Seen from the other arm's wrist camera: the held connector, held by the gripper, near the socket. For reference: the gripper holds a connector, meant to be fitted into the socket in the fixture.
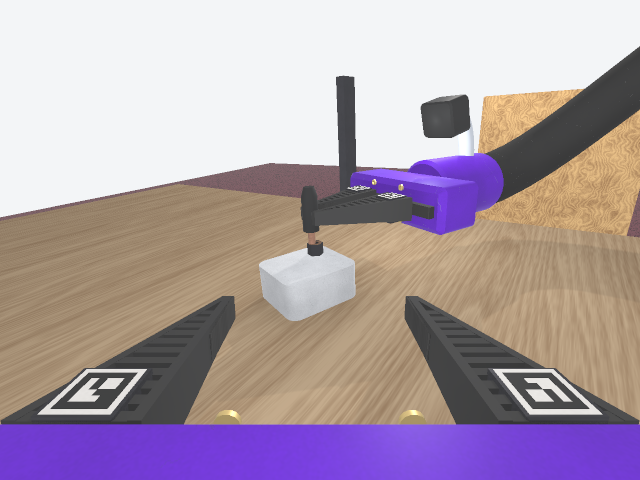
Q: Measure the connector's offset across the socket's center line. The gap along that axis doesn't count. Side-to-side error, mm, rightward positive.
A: -2 mm
